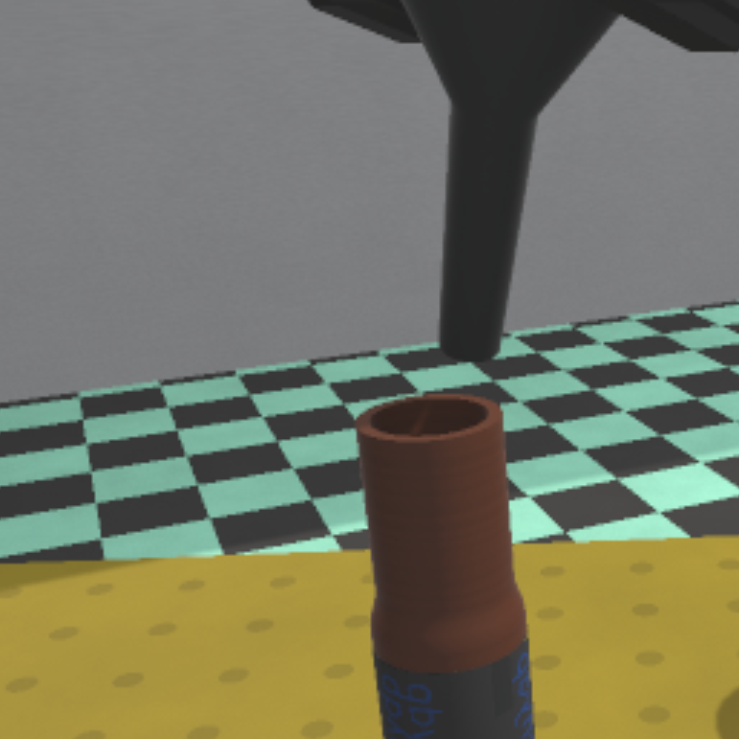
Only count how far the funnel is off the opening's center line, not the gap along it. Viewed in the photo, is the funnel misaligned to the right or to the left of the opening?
Right
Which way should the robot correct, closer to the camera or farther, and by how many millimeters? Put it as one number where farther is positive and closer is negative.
-5.1 mm
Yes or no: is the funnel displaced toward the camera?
No
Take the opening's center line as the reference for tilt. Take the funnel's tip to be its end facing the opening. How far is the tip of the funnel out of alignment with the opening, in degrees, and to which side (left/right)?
8 degrees, left
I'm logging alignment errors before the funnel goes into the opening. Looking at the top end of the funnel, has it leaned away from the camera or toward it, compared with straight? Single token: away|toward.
toward
